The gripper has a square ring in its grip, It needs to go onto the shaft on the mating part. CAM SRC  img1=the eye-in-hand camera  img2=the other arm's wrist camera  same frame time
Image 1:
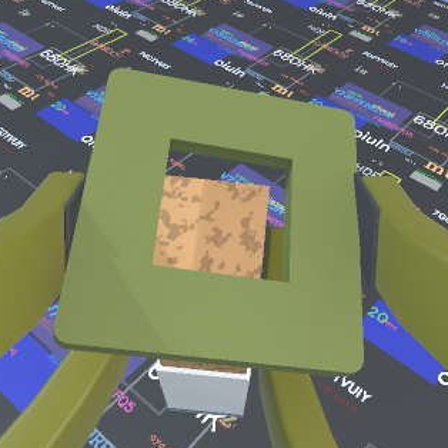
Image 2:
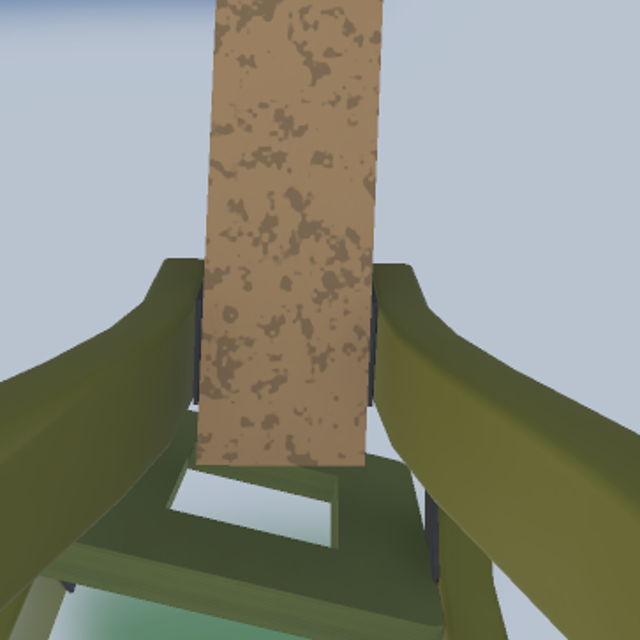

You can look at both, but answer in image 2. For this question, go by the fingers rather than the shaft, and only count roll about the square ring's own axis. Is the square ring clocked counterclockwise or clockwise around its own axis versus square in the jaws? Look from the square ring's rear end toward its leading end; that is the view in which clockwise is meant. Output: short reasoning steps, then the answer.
Across its leading end, its midline runs from (92, 449) to (425, 530)
Square in the fingers, that would run from (95, 446) to (426, 535)
So it's rolled about 3° clockwise
Answer: clockwise
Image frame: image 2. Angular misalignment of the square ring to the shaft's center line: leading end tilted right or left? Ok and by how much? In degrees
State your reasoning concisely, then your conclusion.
Leading end at (260, 490)
10 mm back along its center line: (241, 562)
If it were straight, that would be at (257, 564)
The difference has a component of 15.5 px left
At about 7.37 px/mm, that's 15.5 / 7.37 = 2.1 mm
Its rear end leans asin(2.1 / 10) = 12° that way, so its leading end points right
Answer: right, 12°
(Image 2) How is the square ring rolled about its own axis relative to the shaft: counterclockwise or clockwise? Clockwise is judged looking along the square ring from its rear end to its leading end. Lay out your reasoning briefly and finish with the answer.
Across its leading end, its midline runs from (92, 449) to (425, 530)
Matched to the shaft, that would run from (90, 452) to (424, 526)
So it's rolled about 3° counterclockwise
Answer: counterclockwise
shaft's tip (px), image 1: (206, 233)
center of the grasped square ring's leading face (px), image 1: (222, 217)
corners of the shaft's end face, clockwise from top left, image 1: (159, 174), (269, 186), (259, 298), (137, 285)
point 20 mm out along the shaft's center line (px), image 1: (205, 184)
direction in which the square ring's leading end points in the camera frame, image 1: [-0.28, 0.55, 0.78]
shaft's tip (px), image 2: (282, 434)
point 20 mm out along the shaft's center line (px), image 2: (276, 581)
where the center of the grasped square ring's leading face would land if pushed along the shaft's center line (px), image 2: (262, 433)
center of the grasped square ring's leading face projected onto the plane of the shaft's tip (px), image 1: (222, 234)
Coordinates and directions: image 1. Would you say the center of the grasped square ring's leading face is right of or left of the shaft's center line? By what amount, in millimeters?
right, 2.7 mm
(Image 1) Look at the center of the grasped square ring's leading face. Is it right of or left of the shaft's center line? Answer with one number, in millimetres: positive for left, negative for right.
-2.7
